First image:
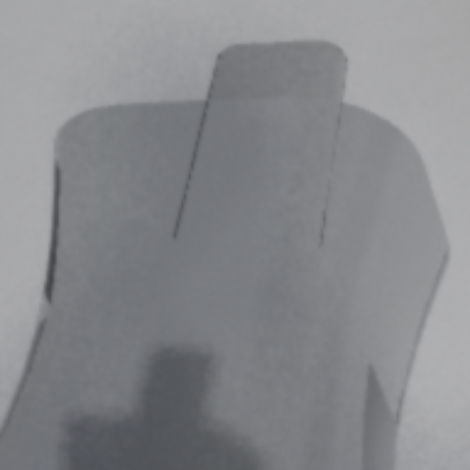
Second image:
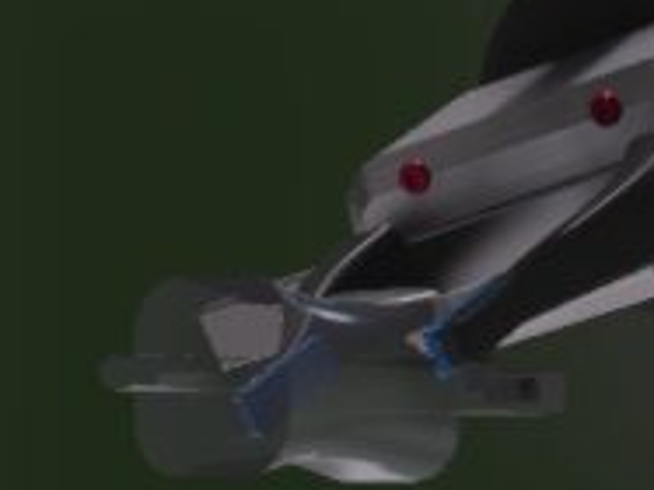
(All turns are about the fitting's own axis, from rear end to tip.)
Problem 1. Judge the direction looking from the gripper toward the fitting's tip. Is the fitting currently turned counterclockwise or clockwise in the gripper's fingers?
Counterclockwise

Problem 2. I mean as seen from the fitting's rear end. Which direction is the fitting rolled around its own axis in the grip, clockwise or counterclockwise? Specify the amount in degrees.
Counterclockwise, 15 deg

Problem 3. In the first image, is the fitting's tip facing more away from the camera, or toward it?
Away

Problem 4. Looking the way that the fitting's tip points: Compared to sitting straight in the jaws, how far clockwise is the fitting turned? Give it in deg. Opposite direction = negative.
-15

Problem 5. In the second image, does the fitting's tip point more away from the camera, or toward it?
Toward
